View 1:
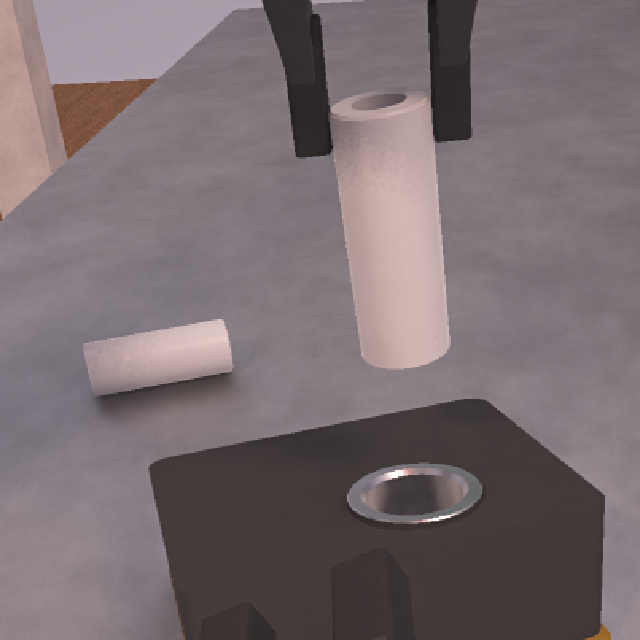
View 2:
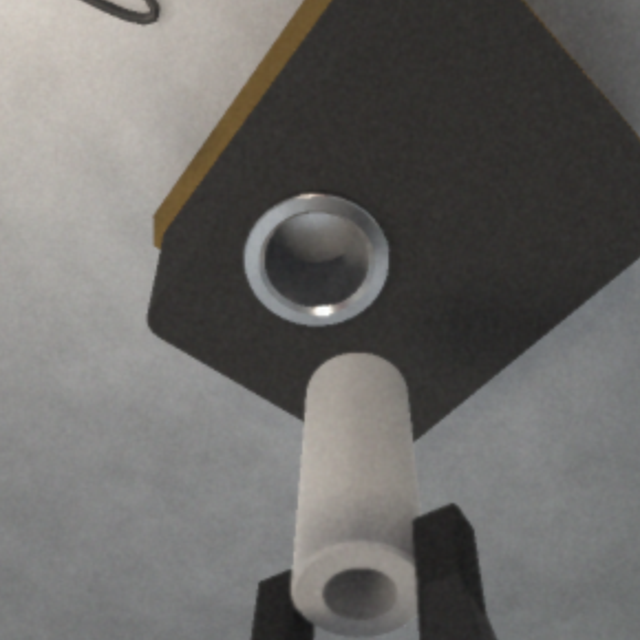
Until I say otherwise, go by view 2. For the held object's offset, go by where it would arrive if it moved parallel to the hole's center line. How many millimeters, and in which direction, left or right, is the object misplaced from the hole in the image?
8 mm, right
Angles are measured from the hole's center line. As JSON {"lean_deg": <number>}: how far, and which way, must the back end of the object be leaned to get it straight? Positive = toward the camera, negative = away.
{"lean_deg": -9}
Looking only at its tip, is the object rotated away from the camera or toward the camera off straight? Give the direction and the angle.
Away from the camera, 9°
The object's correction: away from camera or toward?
Toward the camera.
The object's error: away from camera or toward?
Away from the camera.
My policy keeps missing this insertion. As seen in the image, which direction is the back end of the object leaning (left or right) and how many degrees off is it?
Left, 3 degrees
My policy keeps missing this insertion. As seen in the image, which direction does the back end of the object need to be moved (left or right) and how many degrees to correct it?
Right, 3 degrees
